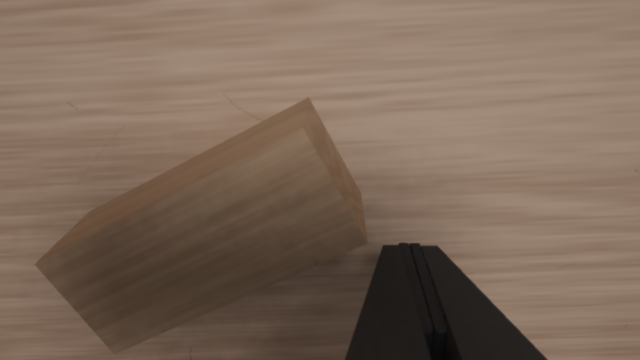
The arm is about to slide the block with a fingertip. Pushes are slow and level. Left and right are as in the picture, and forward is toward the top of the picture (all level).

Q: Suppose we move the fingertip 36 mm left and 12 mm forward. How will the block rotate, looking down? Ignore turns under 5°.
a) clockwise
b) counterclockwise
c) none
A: b

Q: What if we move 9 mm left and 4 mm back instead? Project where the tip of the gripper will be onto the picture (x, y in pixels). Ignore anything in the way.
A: (362, 293)
